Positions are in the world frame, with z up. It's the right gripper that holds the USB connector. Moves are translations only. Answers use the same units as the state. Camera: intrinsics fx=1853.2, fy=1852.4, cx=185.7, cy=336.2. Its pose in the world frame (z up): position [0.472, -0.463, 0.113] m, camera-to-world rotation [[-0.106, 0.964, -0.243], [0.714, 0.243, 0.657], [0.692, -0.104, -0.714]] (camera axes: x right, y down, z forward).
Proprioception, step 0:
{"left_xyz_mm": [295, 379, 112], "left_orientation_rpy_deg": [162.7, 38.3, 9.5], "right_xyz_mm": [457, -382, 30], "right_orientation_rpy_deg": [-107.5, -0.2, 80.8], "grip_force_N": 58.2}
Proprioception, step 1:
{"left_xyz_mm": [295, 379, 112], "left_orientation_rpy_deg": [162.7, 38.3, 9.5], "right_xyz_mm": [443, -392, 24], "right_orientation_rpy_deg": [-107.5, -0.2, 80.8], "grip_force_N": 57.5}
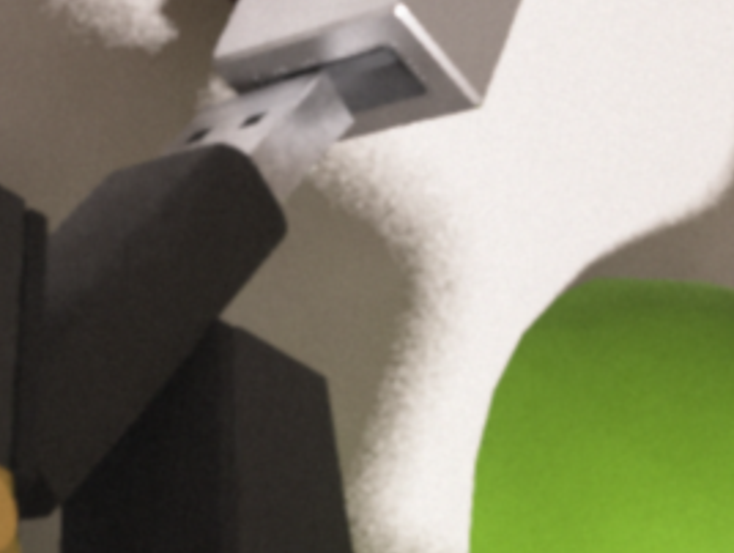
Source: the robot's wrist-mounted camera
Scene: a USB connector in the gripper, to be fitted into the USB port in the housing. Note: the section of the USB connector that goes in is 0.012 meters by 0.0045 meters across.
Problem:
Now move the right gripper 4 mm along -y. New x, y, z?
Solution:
[443, -396, 24]

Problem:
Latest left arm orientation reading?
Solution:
[162.7, 38.3, 9.5]

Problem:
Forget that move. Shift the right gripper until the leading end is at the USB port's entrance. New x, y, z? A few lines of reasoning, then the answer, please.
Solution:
Now at [443, -392, 24]
Move by [-1, 0, 6]
x: 443 - 1 = 442
y: -392 + 0 = -392
z: 24 + 6 = 30
=> [442, -392, 30]
